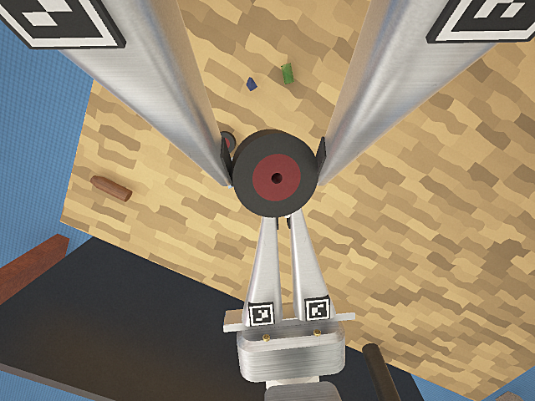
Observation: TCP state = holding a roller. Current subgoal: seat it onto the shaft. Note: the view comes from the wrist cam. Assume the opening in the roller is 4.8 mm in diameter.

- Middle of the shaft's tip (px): (287, 214)
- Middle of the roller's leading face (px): (269, 168)
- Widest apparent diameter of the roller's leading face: 76 px
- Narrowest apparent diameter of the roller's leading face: 72 px
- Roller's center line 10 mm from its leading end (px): (273, 173)
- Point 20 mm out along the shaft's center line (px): (293, 233)
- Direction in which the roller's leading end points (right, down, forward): [-0.17, -0.37, 0.91]
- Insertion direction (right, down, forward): [-0.06, -0.37, 0.93]
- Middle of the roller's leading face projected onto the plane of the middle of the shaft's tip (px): (269, 166)

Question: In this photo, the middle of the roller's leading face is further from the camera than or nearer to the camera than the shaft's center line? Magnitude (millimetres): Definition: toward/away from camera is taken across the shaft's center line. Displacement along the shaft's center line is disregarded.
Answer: 28.2 mm nearer

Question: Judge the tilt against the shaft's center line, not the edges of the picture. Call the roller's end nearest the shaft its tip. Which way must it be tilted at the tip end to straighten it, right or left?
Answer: right

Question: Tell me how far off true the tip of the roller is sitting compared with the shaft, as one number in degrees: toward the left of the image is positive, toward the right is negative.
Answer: 6°

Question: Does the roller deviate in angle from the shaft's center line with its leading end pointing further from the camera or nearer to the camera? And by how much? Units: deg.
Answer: 2° nearer
